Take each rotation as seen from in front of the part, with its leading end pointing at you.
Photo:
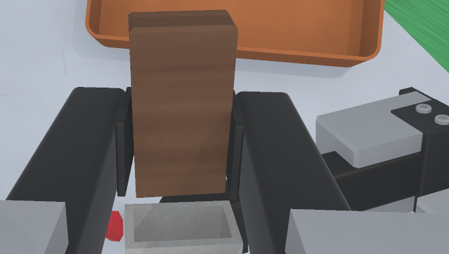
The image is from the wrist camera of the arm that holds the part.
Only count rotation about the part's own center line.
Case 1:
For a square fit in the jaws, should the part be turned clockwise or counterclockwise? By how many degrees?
counterclockwise, 7 deg
